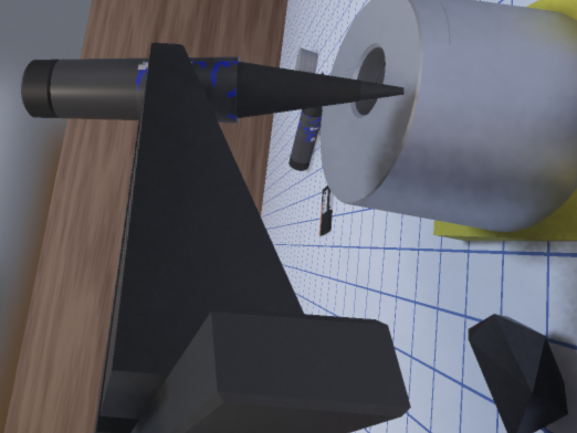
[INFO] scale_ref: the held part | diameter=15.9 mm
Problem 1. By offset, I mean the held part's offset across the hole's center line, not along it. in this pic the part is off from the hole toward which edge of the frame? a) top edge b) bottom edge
b
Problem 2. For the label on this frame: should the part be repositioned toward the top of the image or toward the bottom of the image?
Top
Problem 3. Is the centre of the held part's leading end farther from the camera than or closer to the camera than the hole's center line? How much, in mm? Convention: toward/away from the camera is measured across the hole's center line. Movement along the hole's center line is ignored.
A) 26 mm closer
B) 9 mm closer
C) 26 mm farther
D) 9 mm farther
A
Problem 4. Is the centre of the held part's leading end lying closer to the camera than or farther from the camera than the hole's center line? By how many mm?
Closer, 26 mm
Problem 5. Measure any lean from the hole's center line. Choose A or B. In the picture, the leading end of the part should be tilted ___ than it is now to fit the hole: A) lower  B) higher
A
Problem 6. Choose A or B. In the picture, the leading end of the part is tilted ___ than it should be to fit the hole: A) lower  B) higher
B
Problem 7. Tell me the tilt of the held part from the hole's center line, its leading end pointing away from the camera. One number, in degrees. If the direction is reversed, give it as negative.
-13
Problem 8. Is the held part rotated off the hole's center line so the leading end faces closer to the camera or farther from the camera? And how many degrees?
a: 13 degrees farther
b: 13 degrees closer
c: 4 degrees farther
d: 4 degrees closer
b
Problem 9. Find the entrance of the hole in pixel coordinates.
(366, 80)
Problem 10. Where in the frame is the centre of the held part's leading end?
(403, 91)
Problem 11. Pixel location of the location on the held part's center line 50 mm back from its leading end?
(172, 89)
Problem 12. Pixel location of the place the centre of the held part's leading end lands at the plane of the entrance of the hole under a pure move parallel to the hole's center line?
(414, 92)
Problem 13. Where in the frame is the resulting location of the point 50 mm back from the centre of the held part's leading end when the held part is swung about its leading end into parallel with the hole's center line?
(172, 54)
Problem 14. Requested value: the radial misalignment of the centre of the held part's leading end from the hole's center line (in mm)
26 mm
